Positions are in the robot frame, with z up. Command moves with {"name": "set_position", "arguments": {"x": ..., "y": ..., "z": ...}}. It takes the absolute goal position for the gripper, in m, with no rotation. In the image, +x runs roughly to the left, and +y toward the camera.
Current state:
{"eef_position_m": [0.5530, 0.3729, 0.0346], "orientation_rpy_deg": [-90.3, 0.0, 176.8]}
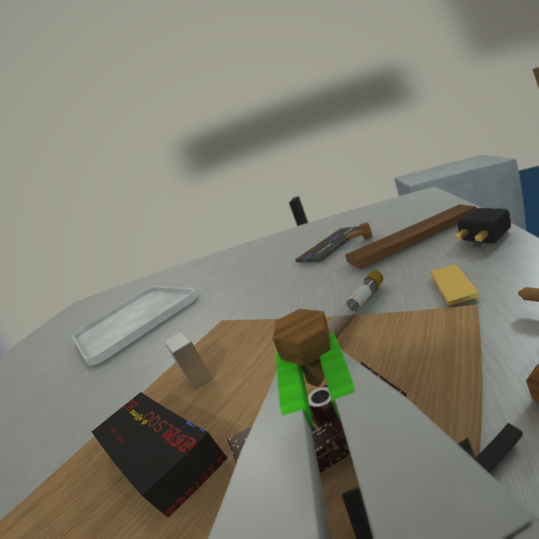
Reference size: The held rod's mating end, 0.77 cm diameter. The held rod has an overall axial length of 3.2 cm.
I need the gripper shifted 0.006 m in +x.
{"name": "set_position", "arguments": {"x": 0.5590, "y": 0.3729, "z": 0.0346}}
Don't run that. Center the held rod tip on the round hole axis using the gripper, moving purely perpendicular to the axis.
{"name": "set_position", "arguments": {"x": 0.5538, "y": 0.3731, "z": 0.0346}}
